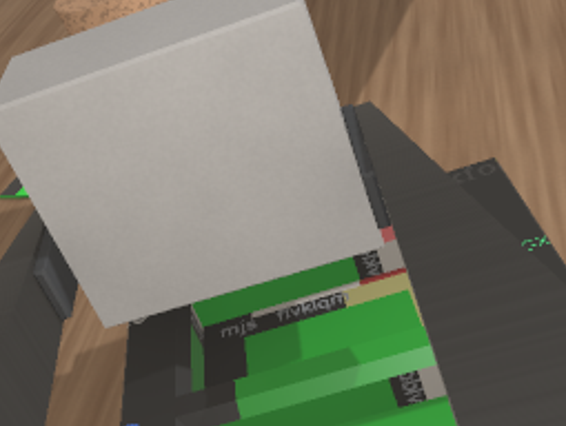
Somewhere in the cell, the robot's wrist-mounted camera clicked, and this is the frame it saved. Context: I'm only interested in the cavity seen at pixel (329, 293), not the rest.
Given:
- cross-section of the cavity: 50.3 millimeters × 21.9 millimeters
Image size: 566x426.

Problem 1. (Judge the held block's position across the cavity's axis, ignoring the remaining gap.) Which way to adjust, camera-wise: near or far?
Near.

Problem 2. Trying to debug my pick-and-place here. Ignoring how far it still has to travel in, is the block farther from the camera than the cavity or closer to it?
Farther

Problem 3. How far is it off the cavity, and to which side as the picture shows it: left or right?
11.6 mm to the left

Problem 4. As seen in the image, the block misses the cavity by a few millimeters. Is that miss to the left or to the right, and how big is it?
To the left, 11.6 mm

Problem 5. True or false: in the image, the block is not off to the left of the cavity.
False

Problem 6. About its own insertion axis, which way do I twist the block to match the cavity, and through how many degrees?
Counterclockwise, through 2 degrees.

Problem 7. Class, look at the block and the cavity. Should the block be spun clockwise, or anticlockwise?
anticlockwise

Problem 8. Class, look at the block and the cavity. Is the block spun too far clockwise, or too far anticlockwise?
clockwise
